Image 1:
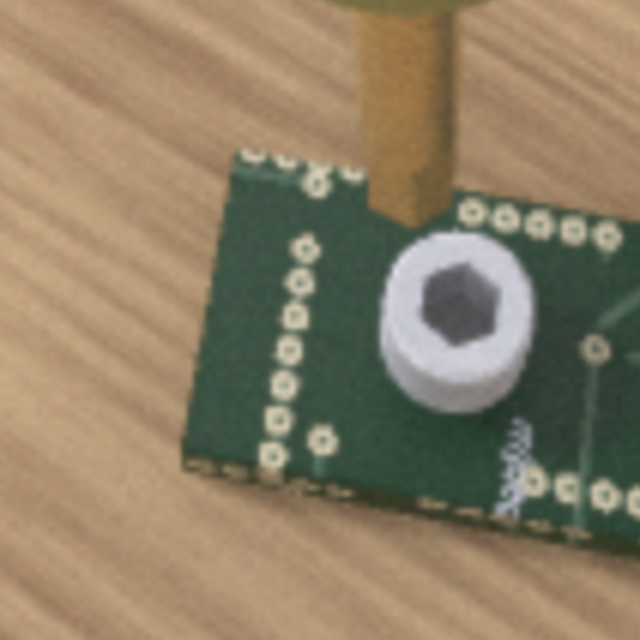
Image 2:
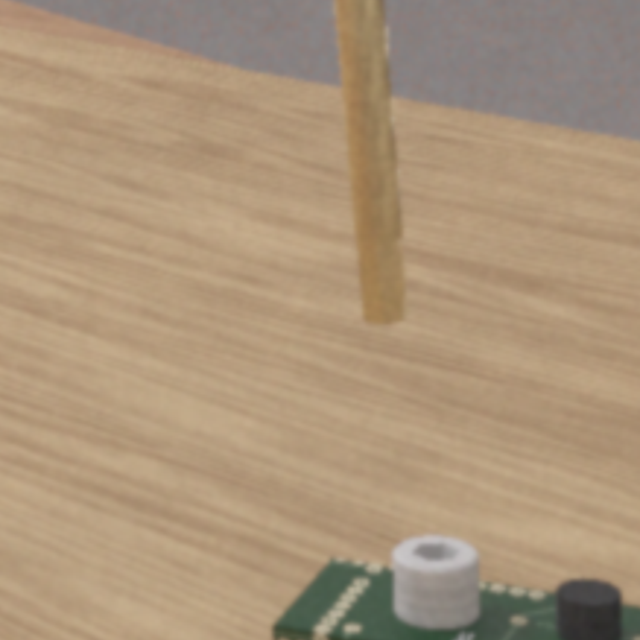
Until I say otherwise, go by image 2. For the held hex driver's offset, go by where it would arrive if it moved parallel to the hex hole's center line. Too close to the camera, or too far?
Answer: Too close.
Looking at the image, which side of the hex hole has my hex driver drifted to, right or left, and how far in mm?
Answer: Left, 5 mm
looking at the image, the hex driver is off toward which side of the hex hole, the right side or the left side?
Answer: the left side
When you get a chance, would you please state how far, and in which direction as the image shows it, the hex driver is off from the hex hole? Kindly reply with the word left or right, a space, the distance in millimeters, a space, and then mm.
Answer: left 5 mm
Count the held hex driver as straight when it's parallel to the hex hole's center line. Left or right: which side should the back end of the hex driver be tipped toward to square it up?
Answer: Right
